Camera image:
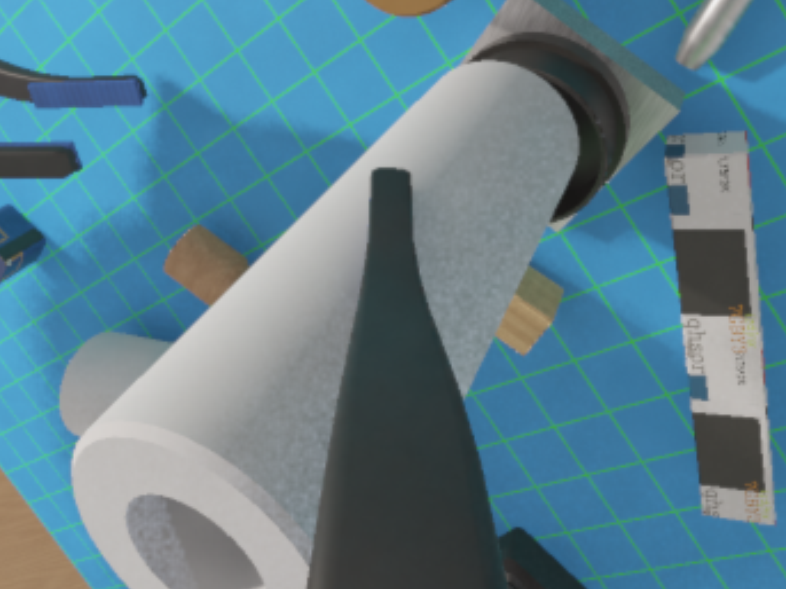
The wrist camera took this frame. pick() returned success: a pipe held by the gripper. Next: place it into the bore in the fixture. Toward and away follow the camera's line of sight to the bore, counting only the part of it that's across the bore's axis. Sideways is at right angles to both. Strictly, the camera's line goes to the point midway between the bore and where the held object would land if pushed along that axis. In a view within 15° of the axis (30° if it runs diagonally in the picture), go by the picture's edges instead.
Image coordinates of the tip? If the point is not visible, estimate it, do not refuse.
[496, 137]

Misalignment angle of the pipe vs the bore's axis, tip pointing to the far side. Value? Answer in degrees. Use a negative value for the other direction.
0

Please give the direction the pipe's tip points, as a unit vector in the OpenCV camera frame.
[0.43, -0.41, 0.81]

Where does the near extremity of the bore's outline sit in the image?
[560, 87]

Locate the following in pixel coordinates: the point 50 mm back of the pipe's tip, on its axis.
[415, 251]

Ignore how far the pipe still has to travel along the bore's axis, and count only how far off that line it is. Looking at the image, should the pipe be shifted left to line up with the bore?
No

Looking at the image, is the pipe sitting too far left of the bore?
Yes

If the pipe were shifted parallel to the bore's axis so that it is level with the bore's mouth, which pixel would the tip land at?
[497, 136]

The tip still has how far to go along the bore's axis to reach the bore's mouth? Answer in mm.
0 mm

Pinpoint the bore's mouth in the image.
[516, 149]
